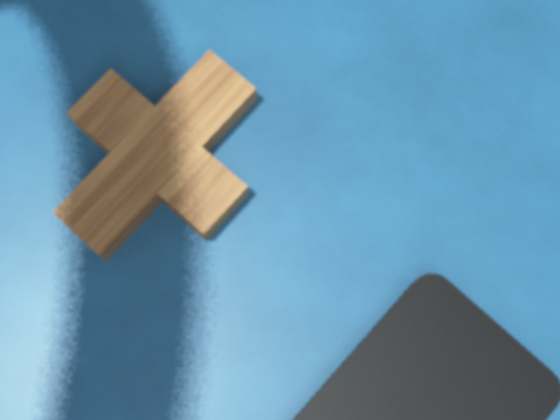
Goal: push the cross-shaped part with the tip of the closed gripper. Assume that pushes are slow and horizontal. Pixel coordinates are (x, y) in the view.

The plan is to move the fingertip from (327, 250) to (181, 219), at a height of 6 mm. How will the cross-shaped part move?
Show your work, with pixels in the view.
In the view, it goes mostly left.
The center of mass is at (158, 154).
The push's line passes below the center of mass.
Pushing left, below the center of mass, turns it clockwise.
Answer: It slides, and turns clockwise by about 20° (seen from above).
